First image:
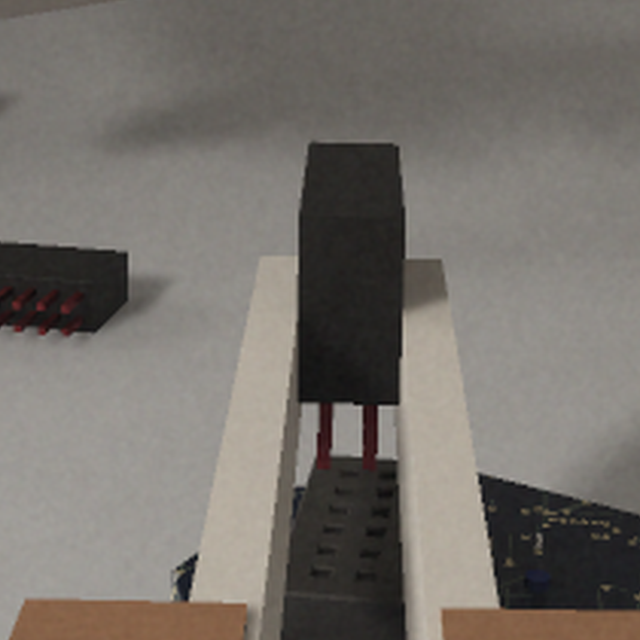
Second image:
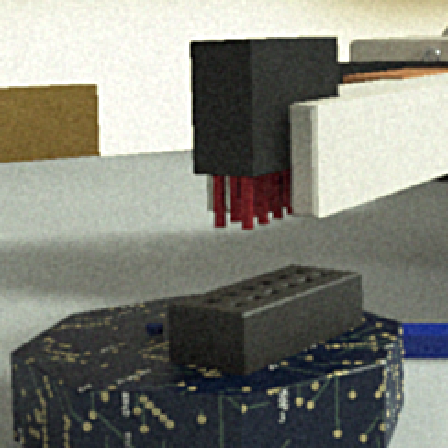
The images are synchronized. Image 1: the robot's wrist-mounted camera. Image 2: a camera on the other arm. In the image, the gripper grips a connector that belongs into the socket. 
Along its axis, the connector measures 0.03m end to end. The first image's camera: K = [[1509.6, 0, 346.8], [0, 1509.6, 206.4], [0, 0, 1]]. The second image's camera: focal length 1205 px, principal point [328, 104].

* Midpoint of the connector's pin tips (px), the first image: [347, 419]
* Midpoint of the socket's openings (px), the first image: [357, 520]
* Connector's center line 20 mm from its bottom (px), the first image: [351, 260]
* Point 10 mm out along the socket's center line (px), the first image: [359, 444]
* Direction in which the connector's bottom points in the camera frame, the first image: [-0.02, 0.96, 0.28]
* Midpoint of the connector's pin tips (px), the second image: [271, 215]
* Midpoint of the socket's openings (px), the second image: [269, 287]
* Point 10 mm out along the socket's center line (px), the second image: [268, 229]
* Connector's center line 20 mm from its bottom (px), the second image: [269, 98]
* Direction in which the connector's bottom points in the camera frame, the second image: [0.02, 1.00, 0.07]
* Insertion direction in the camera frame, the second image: [0.02, 1.00, 0.07]
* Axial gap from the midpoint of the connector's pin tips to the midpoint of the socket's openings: 12.6 mm
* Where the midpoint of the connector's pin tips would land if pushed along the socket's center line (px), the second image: [273, 289]
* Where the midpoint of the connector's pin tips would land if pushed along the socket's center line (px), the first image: [346, 515]
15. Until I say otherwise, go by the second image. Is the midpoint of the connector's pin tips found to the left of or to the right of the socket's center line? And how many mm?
0.6 mm right
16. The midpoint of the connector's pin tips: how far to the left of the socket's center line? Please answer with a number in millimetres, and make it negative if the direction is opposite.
-0.6
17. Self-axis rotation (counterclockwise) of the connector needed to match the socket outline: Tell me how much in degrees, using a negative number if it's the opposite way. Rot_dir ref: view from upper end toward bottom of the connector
-7
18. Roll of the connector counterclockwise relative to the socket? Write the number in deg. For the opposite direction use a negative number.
7
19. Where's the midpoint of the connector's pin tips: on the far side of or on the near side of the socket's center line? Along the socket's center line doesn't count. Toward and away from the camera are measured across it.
Near side
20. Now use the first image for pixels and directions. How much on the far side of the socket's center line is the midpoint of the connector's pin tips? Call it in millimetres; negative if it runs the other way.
1.2
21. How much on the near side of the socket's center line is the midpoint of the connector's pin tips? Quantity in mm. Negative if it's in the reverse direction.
-1.2
